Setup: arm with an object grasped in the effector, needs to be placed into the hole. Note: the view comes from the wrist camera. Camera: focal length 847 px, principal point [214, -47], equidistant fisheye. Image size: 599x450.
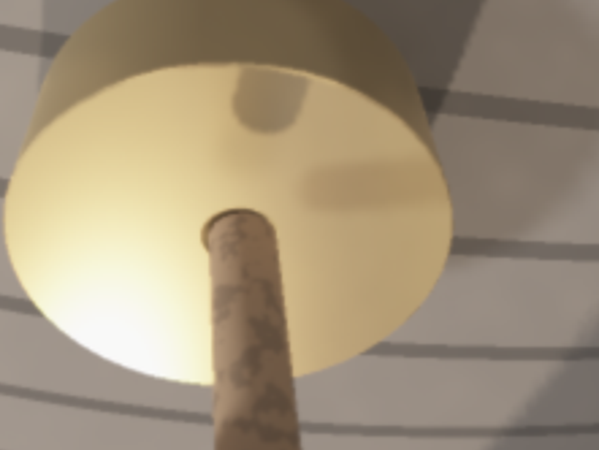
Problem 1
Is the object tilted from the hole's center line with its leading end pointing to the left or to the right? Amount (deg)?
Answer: Left, 3 degrees
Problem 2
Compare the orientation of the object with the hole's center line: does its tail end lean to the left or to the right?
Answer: Right
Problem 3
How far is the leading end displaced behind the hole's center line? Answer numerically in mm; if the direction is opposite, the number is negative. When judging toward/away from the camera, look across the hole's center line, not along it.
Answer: -8
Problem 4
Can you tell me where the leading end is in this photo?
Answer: [242, 237]
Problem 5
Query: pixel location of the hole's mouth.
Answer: [239, 236]
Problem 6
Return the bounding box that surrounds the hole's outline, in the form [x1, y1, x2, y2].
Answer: [206, 212, 273, 259]
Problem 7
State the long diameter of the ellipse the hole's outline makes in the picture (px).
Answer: 67 px
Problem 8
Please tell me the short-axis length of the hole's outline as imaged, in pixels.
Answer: 47 px
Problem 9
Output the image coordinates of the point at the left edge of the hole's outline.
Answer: [206, 236]
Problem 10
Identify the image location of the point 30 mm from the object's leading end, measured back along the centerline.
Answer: [256, 428]
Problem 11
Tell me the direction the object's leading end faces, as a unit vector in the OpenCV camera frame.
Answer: [-0.02, -0.42, 0.91]
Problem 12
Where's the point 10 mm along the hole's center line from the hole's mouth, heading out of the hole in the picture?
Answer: [239, 286]
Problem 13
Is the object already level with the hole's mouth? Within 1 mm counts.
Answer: No
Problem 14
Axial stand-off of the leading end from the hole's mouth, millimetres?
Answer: 9 mm
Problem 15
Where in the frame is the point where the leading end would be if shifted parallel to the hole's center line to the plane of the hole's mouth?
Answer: [242, 194]
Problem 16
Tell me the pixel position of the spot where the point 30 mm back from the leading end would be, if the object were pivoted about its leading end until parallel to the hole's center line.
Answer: [243, 428]
